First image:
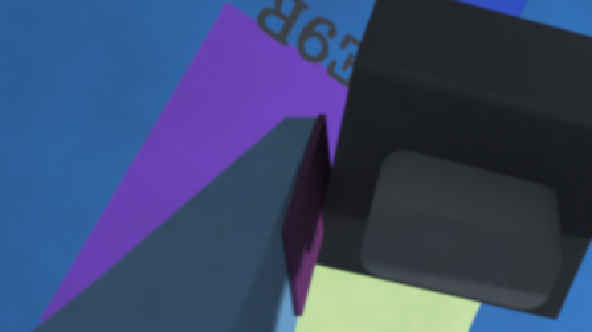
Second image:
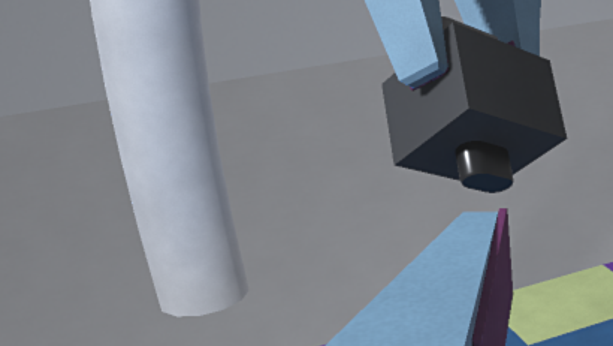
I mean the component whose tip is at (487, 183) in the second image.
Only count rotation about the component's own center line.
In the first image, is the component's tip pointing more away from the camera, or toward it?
away
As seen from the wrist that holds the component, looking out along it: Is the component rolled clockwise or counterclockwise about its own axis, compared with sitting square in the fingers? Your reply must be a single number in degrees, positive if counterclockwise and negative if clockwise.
-15
